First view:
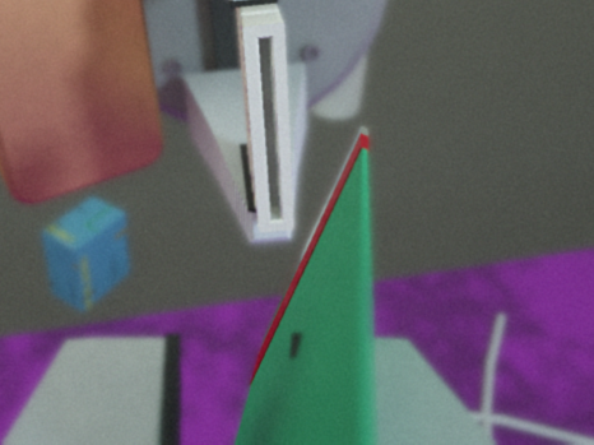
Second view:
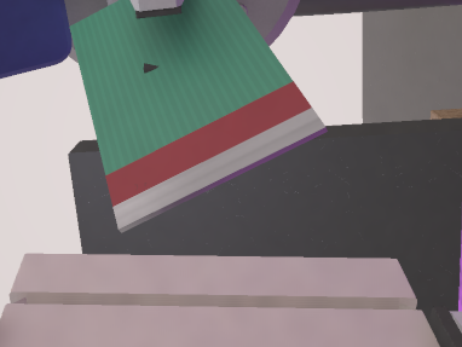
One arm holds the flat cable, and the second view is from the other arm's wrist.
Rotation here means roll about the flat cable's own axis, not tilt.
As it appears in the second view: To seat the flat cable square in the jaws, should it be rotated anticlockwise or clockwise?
Clockwise

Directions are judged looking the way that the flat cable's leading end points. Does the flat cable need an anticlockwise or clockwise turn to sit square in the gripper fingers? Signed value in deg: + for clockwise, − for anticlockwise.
-20

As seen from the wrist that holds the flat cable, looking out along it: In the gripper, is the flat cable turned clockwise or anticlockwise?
Clockwise
